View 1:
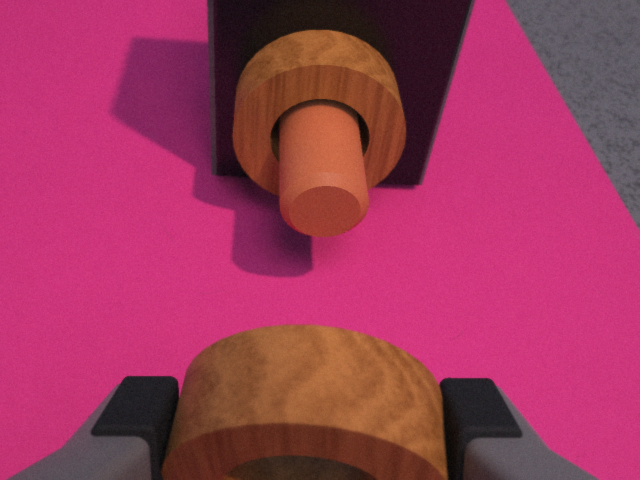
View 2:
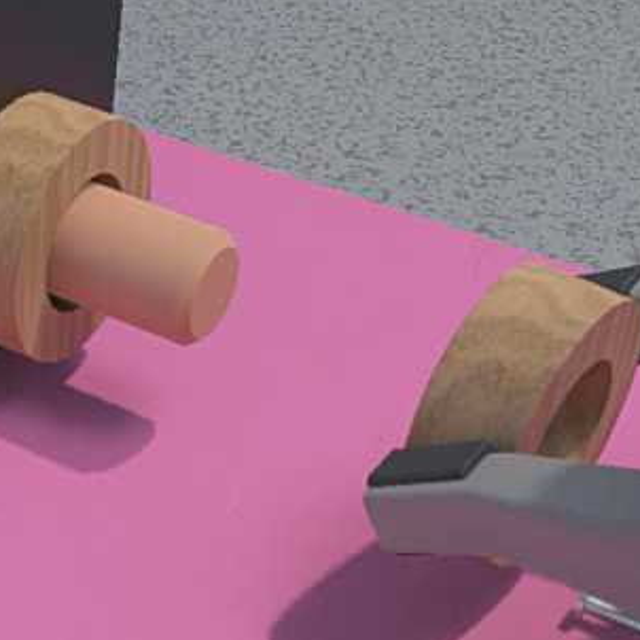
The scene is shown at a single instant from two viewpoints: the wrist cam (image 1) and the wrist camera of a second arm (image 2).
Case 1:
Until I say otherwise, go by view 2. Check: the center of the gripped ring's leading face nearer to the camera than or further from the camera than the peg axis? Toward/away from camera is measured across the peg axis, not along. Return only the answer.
nearer
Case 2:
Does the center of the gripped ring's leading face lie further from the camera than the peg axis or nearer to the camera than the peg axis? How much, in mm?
nearer, 5 mm
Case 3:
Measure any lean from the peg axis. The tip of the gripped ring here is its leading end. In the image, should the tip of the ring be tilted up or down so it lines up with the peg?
down
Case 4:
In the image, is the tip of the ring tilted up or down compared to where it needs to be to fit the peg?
up
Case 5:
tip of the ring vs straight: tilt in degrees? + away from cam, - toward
+6°
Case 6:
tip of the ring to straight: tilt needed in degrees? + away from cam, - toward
-6°
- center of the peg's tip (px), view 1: (324, 212)
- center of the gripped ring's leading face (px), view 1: (312, 399)
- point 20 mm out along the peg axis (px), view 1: (329, 284)
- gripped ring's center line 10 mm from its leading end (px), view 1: (307, 458)
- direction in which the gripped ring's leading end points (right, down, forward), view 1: [0.06, -0.72, 0.69]
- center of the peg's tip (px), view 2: (215, 293)
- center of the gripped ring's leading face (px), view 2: (475, 394)
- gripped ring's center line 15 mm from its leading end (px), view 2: (567, 436)
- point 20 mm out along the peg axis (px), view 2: (326, 335)
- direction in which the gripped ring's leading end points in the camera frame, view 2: [-0.76, -0.45, 0.46]
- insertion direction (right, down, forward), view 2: [-0.83, -0.40, 0.39]
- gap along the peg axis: 47 mm
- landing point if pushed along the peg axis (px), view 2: (202, 290)
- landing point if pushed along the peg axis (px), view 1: (304, 202)
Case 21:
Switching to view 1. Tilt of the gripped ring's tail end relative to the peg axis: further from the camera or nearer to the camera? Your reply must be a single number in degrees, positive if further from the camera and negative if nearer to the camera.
-1
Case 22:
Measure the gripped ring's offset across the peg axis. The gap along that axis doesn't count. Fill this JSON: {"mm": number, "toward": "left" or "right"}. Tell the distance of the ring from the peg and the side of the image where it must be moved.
{"mm": 4, "toward": "right"}
